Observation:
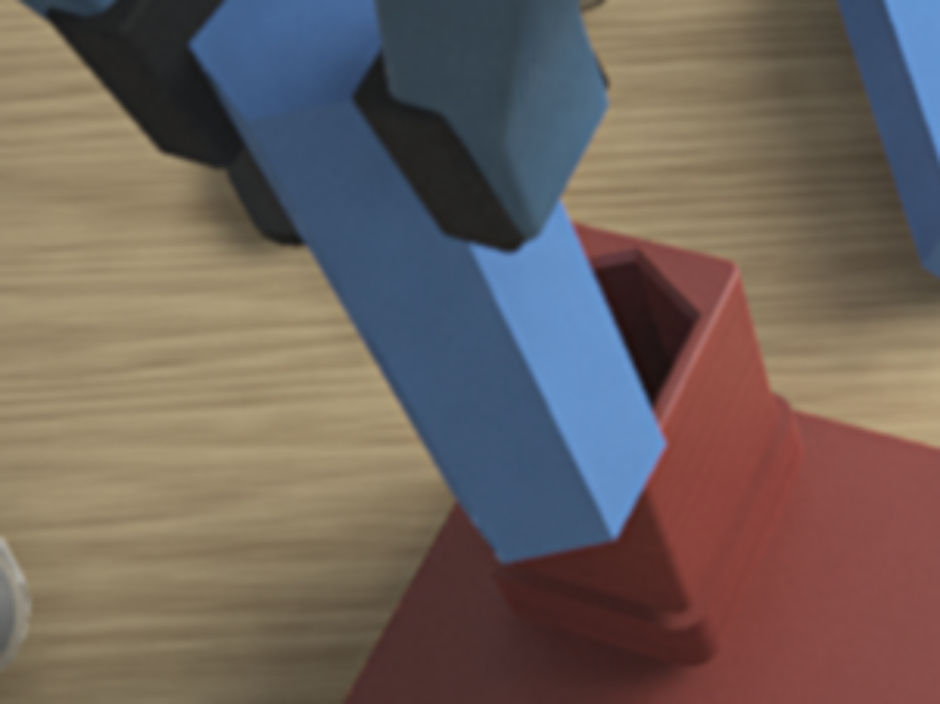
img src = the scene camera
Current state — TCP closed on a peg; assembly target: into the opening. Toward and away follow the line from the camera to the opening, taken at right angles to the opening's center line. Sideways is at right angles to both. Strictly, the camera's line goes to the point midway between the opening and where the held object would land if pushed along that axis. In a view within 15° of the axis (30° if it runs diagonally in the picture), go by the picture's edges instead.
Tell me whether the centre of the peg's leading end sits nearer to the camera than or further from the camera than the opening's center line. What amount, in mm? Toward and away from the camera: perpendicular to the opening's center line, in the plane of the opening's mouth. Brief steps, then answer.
Lower end at [557, 466], opening at [588, 338]
Gap along the axis ≈ 2.1 mm
Pushed straight in, it lands at [561, 476]
Its miss has a component of 115.6 px nearer to the camera
Scale that way ≈ 7.17 px/mm
Offset = 115.6 / 7.17 = 16.1 mm
Answer: nearer, 16.1 mm
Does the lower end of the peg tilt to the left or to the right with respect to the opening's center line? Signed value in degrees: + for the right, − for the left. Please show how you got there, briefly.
Lower end at [557, 466]
50 mm back along its center line: [415, 185]
If it were straight, that would be at [439, 191]
The difference has a component of 20.2 px to the left
At about 11.15 px/mm, that's 20.2 / 11.15 = 1.8 mm
Its back end leans asin(1.8 / 50) = 2° that way, so its lower end points to the right
Answer: +2
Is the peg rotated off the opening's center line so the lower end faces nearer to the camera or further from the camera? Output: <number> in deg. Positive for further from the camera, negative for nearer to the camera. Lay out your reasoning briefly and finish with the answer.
Lower end at [557, 466]
50 mm back along its center line: [415, 185]
If it were straight, that would be at [439, 191]
The difference has a component of 14.9 px further from the camera
At about 7.94 px/mm, that's 14.9 / 7.94 = 1.9 mm
Its back end leans asin(1.9 / 50) = 2° that way, so its lower end points nearer to the camera
Answer: -2
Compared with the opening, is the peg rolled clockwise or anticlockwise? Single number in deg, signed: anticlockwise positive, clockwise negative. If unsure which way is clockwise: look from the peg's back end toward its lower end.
-2
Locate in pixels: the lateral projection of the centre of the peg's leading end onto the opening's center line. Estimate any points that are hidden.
[584, 328]
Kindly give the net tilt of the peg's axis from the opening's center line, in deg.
3°
